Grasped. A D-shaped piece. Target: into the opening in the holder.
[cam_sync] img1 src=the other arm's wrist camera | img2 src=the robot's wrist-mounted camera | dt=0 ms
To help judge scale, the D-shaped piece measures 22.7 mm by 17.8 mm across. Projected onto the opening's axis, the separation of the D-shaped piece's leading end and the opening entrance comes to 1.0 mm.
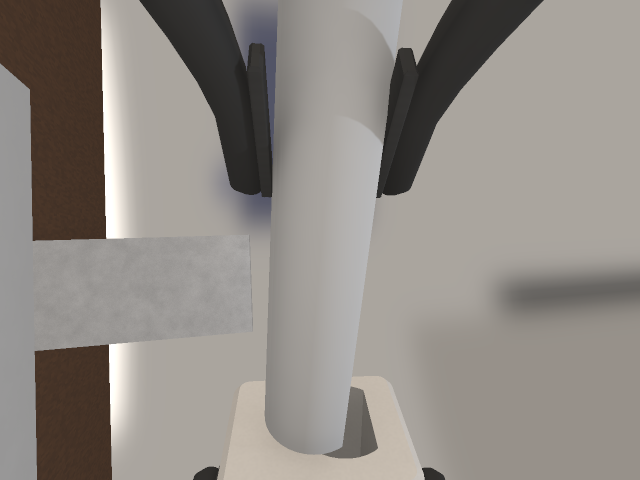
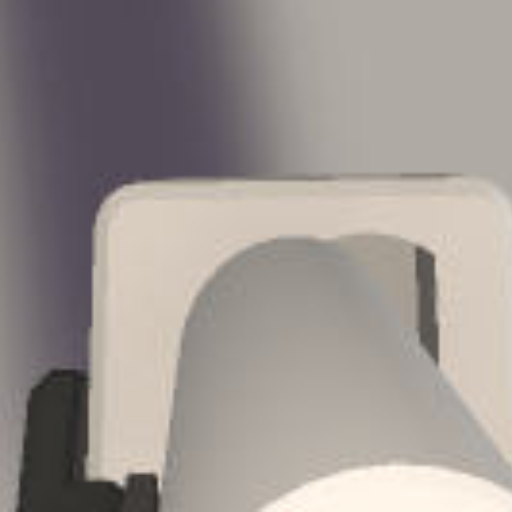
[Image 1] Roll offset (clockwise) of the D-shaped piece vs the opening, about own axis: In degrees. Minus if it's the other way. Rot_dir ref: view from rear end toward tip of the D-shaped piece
0
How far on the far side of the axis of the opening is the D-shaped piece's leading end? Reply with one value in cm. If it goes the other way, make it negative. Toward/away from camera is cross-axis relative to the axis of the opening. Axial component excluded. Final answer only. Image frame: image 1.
-0.04
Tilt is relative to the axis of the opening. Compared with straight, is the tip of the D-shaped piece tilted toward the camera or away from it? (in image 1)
The tip is tilted 3° away from the camera.
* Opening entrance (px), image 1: [342, 418]
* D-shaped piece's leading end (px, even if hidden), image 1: [311, 415]
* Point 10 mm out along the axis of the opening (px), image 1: [343, 384]
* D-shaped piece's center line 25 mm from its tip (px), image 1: [319, 329]
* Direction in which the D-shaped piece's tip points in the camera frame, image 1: [-0.08, 0.92, 0.37]
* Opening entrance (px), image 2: [370, 360]
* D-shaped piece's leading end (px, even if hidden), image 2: [293, 359]
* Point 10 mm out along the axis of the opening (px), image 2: [373, 374]
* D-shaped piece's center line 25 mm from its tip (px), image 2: [308, 415]
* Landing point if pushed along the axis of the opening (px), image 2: [293, 358]
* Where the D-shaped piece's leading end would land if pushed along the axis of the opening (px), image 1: [311, 418]
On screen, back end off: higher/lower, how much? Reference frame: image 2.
Lower, 3°
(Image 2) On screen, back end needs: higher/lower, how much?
Higher, 3°
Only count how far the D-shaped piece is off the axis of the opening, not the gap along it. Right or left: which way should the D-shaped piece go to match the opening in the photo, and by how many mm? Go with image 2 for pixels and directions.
Right, 7.6 mm
